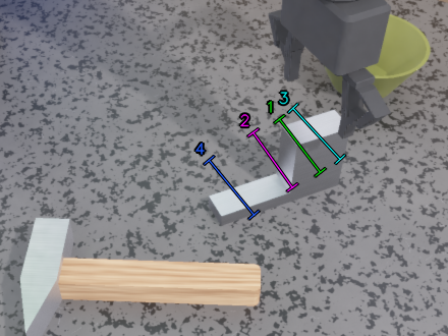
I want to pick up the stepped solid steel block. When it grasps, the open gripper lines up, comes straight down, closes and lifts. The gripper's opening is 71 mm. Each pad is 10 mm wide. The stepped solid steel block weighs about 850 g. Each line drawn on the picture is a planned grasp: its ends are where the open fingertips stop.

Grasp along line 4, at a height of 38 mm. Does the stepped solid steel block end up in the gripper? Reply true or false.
false
